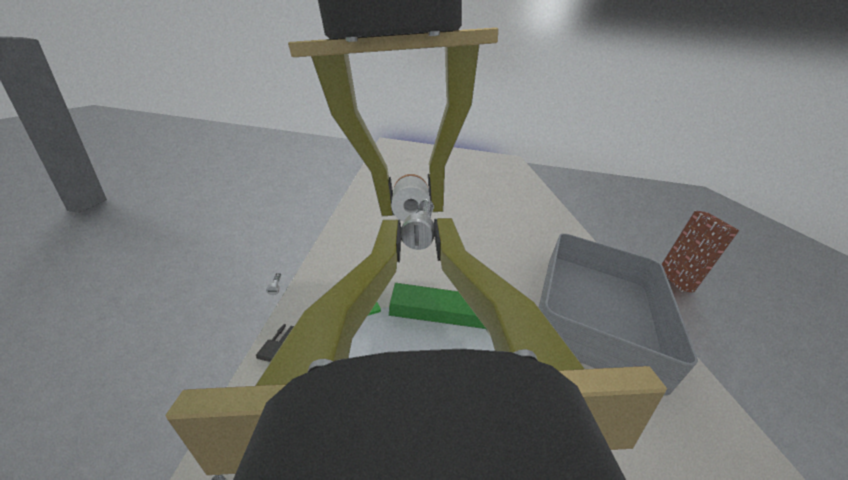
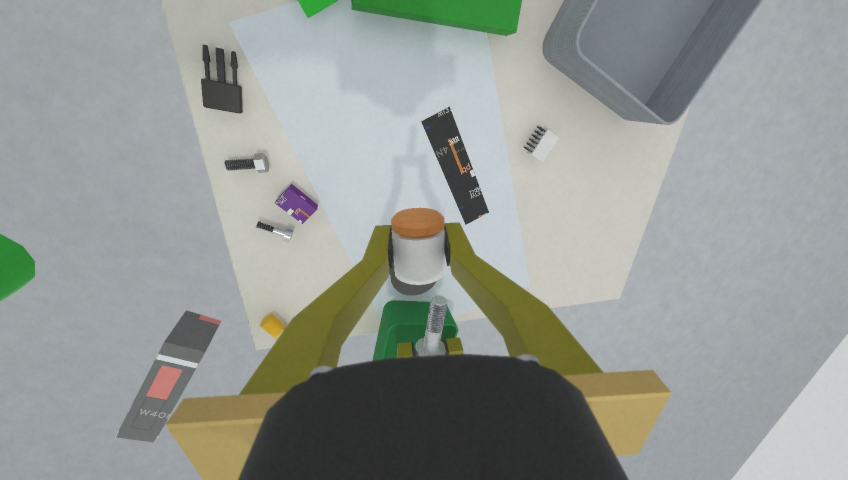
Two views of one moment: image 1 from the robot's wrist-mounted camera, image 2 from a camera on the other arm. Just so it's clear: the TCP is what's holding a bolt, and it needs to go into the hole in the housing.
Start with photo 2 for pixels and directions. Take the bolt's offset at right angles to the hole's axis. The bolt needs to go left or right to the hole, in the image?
Left

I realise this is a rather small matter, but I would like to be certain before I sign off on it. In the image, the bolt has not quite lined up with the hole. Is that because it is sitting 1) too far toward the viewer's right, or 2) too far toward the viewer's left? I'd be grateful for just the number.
1

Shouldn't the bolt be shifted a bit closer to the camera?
No

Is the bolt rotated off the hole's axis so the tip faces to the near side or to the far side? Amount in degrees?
far side, 2°

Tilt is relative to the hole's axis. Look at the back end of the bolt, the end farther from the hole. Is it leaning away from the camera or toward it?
Toward it
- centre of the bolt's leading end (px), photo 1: [426, 206]
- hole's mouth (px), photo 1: [411, 205]
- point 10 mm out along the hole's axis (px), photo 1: [411, 213]
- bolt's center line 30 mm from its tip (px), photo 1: [418, 231]
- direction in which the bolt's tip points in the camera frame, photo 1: [0.11, -0.47, 0.87]
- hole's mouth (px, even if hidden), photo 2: [419, 271]
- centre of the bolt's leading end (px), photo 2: [439, 299]
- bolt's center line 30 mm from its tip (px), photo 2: [430, 351]
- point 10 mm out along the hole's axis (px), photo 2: [420, 290]
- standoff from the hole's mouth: 12.6 mm
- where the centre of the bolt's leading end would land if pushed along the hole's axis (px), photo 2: [439, 275]
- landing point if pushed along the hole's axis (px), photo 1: [425, 197]
